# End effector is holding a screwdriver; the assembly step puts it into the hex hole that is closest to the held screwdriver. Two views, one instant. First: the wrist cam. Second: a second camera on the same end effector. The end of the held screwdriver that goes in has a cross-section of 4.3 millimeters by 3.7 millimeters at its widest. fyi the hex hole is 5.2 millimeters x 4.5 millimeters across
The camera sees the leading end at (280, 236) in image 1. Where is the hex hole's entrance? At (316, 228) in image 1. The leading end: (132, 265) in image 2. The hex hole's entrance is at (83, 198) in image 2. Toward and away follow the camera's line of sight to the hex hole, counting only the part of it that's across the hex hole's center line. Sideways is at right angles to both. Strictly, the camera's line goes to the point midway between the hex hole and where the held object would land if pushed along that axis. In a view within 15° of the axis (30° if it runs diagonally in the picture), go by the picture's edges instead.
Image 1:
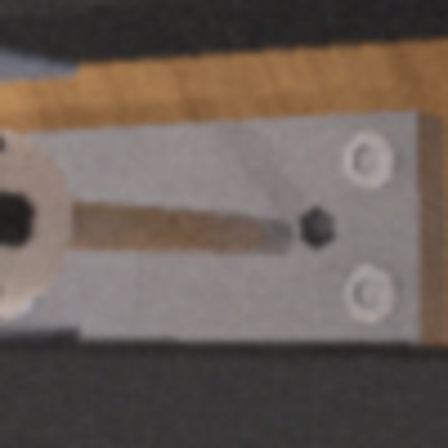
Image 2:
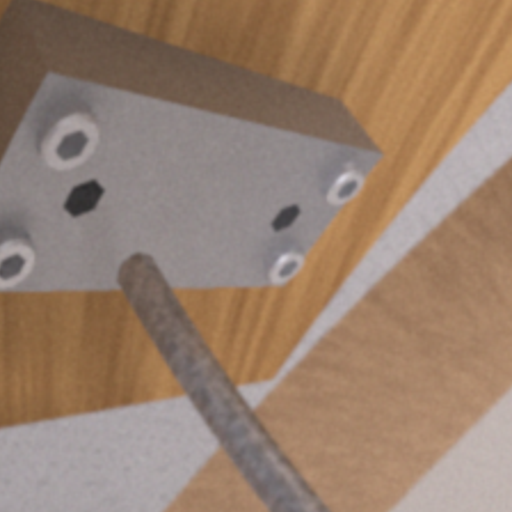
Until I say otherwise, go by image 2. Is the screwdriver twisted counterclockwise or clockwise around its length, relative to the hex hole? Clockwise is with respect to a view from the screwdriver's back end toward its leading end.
Counterclockwise
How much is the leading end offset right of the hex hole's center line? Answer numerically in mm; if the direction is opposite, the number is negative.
1.2
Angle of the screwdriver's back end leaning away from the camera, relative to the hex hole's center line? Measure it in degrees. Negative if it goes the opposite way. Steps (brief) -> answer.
Leading end at (132, 265)
20 mm back along its center line: (239, 431)
If it were straight, that would be at (239, 431)
The difference has a component of 0.0 px toward the camera
At about 4.03 px/mm, that's 0.0 / 4.03 = 0.0 mm
Its back end leans asin(0.0 / 20) = 0° that way
So: 0
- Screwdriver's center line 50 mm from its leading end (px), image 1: (56, 224)
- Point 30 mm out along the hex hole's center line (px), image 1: (210, 220)
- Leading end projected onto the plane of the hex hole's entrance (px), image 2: (91, 189)
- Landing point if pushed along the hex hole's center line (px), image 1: (313, 238)
